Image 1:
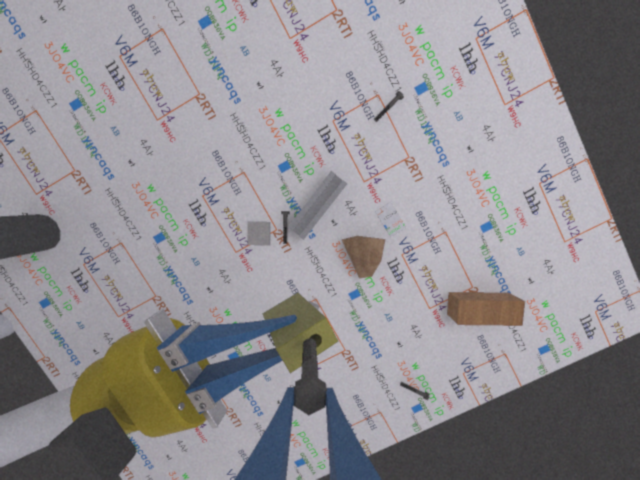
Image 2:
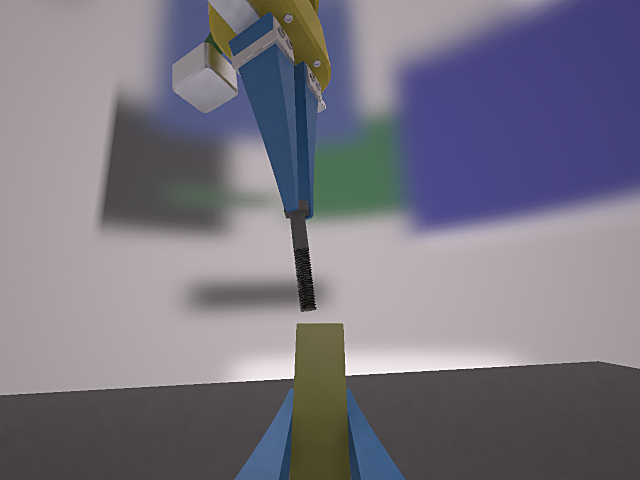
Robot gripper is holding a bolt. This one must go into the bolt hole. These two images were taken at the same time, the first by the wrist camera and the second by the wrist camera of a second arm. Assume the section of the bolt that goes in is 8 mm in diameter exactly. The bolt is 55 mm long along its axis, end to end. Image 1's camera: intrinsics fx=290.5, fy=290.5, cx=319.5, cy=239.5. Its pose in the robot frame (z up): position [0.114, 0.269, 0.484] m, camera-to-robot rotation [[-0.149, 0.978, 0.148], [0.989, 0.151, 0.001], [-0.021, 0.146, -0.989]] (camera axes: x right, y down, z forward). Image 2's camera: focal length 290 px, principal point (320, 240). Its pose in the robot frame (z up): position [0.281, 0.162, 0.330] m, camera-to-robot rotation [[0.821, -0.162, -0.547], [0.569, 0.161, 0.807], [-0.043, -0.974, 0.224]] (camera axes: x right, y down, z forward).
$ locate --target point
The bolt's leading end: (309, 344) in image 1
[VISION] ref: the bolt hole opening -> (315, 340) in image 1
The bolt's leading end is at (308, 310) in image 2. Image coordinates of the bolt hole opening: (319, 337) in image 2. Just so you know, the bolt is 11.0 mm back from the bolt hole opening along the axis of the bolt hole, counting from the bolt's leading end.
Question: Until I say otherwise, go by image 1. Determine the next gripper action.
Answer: Swing the bolt's tail end 14.9 degrees right, pivoting on its tip. Move the bolt 7 mm right and 2 mm down in the image. Then push it straight in.
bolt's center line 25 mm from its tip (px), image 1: (309, 364)
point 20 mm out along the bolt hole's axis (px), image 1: (325, 354)
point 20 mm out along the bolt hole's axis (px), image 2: (319, 295)
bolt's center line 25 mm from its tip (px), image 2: (302, 258)
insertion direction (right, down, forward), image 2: [0.00, 0.84, -0.54]
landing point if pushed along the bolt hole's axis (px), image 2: (307, 334)
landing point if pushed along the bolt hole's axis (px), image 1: (304, 338)
